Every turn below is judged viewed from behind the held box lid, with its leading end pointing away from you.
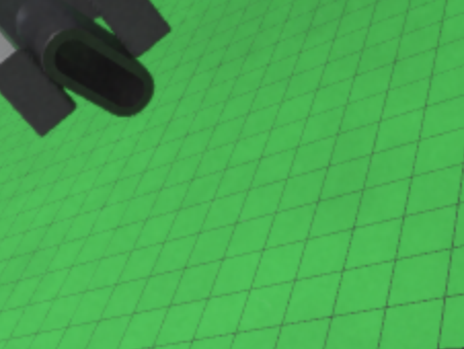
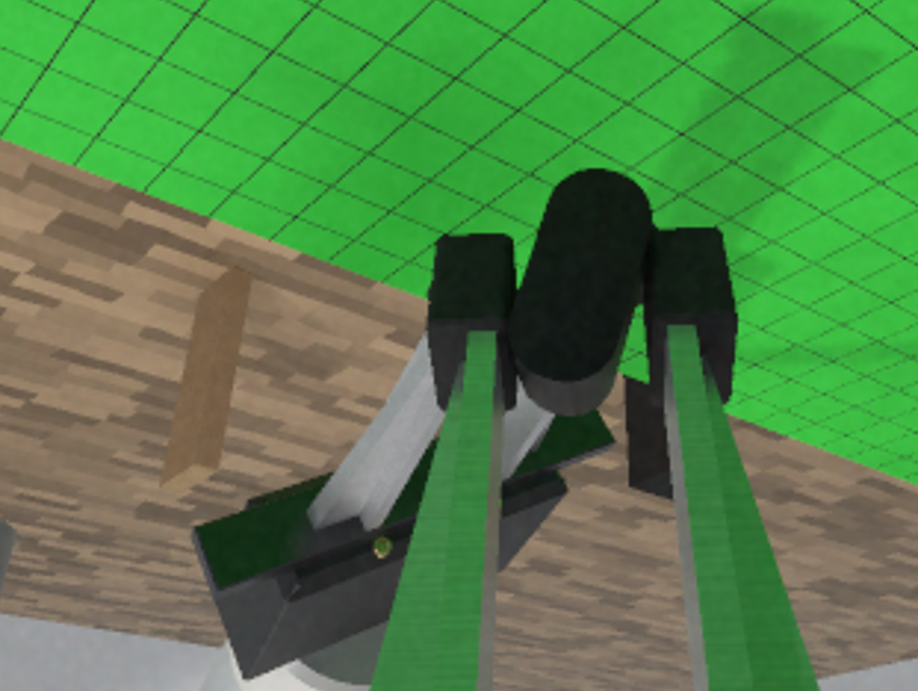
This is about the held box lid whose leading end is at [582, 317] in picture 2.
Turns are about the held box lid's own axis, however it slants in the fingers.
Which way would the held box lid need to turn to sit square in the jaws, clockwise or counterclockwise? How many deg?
counterclockwise, 18 degrees
